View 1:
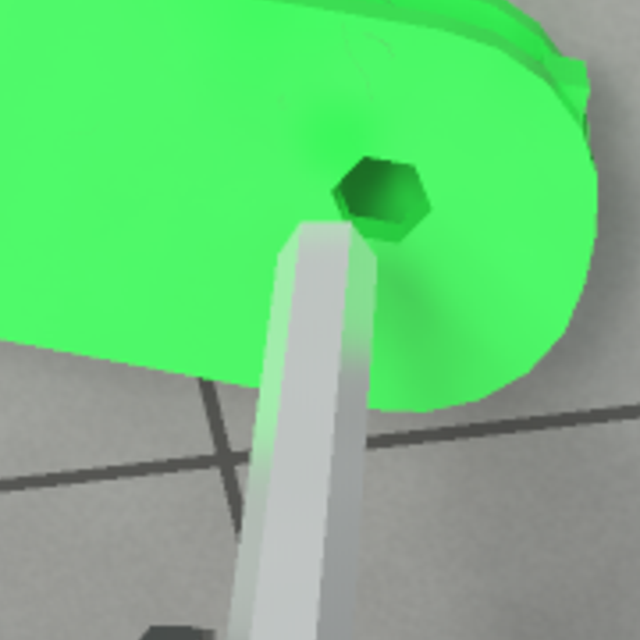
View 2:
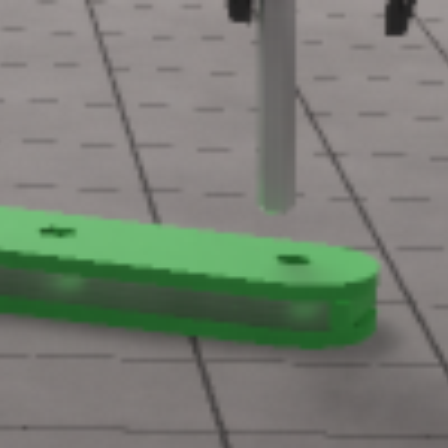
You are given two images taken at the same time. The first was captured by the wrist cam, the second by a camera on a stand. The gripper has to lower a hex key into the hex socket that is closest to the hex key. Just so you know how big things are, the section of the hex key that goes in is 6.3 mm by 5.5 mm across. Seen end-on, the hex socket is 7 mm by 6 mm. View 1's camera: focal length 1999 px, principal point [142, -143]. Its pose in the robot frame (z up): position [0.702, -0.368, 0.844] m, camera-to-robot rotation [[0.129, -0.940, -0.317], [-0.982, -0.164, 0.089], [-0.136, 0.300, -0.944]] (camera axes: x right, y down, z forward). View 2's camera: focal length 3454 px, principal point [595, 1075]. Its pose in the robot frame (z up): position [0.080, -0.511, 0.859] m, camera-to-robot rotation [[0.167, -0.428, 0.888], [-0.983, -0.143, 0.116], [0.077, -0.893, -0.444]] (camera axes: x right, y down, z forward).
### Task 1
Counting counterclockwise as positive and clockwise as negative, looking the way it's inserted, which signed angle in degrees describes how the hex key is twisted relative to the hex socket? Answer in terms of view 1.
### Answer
10.4°
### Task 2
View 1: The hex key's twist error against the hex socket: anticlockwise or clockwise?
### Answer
The twist error is anticlockwise.
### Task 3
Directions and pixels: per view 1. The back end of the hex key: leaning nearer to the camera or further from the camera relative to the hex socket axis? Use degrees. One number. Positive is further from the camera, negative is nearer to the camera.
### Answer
10.1
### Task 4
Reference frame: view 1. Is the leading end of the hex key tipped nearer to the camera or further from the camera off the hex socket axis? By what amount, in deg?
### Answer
10.1° nearer
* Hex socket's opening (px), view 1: [381, 200]
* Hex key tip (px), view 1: [328, 253]
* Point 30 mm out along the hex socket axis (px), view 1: [368, 458]
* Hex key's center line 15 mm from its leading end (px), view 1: [311, 419]
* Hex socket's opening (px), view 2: [293, 259]
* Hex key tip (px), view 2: [276, 207]
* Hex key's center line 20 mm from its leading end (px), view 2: [276, 89]
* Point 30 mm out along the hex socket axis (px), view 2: [300, 75]
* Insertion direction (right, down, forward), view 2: [-0.08, 0.89, 0.44]
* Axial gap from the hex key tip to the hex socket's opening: 8 mm
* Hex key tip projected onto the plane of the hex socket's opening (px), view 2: [274, 257]
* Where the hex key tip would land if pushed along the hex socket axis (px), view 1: [333, 193]
